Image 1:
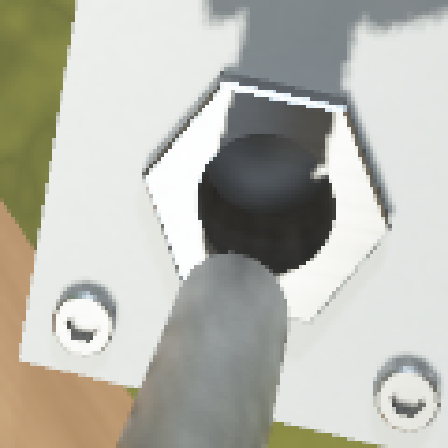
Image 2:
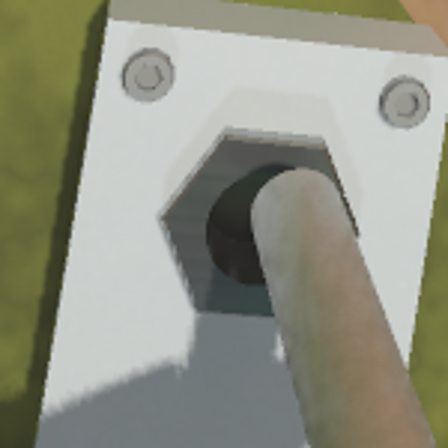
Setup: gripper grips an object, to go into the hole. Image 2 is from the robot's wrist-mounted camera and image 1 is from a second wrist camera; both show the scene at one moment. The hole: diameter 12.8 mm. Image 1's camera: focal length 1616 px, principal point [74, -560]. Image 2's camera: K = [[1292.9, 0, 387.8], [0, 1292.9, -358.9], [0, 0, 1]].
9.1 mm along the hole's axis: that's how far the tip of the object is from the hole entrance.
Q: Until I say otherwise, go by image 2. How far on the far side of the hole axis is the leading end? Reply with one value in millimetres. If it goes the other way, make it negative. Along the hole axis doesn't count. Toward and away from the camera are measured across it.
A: -4.7

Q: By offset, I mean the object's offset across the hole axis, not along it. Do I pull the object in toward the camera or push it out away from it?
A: Push it out away from the camera, 4.7 mm.

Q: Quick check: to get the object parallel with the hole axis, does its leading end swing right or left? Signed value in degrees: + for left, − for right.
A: -2

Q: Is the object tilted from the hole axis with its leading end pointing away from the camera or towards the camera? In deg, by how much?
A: 10° towards

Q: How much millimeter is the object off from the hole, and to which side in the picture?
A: 4.0 mm to the right
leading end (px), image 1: [232, 314]
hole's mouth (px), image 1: [265, 203]
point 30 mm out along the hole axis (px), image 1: [263, 389]
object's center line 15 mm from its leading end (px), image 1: [213, 379]
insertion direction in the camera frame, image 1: [0.12, 0.02, 0.99]
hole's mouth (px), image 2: [262, 229]
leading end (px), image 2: [295, 211]
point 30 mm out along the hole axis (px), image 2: [291, 370]
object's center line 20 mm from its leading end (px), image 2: [335, 335]
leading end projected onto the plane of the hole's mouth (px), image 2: [286, 178]
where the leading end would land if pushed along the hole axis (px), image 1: [234, 262]

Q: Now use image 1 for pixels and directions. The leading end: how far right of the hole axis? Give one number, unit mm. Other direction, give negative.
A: -2.6

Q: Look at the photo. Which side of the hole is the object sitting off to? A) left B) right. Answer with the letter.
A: A
